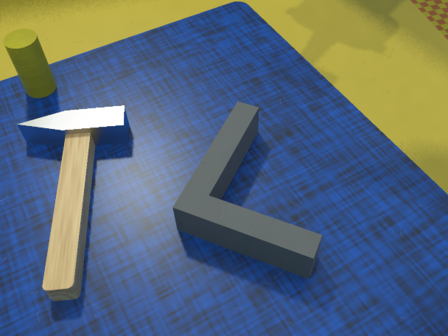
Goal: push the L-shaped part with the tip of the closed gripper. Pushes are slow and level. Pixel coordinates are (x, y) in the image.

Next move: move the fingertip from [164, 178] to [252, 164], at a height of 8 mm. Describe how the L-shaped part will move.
It slides, and turns clockwise by about 30° (seen from above).
